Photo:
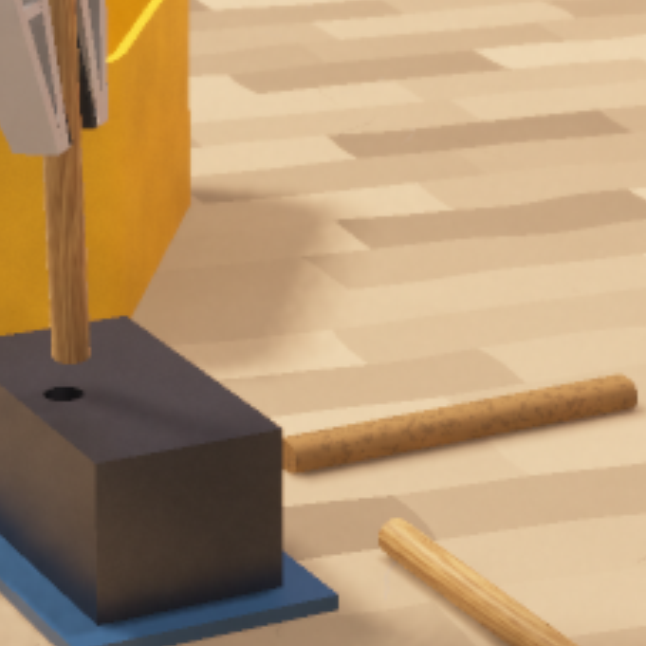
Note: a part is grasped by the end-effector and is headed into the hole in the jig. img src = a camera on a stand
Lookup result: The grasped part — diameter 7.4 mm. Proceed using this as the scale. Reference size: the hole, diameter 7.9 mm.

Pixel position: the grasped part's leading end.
(71, 354)
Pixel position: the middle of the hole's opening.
(64, 394)
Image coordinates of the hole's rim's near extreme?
(64, 401)
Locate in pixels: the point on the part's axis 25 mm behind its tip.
(65, 238)
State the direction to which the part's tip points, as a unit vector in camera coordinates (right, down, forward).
[0.01, 0.91, 0.42]
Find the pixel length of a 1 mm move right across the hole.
5.2
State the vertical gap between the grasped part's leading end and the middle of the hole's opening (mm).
7.1
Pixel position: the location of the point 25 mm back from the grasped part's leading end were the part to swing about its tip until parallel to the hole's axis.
(69, 231)
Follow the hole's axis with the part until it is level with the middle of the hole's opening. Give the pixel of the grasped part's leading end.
(71, 389)
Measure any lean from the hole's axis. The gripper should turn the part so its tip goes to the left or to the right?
So the tip goes to the left.
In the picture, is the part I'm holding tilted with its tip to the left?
No
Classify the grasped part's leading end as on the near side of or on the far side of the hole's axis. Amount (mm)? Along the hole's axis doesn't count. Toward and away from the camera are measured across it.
2.3 mm to the far side
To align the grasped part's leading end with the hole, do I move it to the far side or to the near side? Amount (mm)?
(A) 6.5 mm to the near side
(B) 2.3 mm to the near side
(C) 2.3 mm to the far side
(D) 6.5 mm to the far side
B
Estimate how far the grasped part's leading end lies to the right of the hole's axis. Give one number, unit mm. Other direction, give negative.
1.5
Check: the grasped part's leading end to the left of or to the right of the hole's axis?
Right
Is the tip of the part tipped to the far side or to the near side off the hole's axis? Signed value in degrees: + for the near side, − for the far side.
-8
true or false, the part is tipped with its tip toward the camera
false
